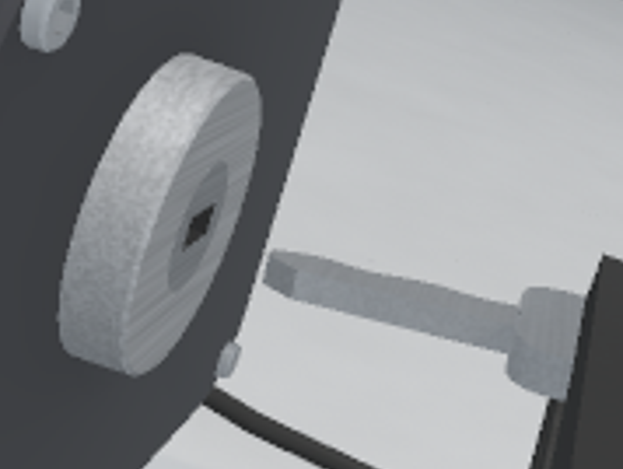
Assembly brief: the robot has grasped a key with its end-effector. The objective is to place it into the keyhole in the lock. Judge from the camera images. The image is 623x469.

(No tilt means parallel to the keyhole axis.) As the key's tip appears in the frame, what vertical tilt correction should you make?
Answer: Tip tilted up
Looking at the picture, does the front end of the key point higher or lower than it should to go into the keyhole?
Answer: lower
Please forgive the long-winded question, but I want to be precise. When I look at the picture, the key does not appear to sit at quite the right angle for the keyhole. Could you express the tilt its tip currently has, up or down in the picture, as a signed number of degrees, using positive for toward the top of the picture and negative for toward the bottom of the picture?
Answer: -5°
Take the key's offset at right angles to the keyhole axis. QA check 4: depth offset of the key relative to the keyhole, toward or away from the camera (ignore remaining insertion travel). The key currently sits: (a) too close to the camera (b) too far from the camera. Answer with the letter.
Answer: b
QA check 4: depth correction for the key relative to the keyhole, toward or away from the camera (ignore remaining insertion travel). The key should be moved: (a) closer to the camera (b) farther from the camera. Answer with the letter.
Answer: a
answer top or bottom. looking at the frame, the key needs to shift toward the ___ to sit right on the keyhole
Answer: top
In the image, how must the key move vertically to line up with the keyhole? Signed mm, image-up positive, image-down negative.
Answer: +1 mm
